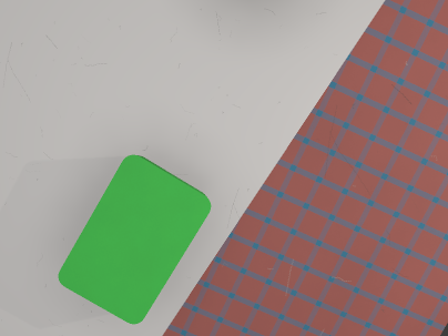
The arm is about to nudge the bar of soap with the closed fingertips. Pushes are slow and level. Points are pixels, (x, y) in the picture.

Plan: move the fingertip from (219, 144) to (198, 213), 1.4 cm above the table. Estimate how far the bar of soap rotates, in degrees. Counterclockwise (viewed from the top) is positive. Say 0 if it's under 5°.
-19
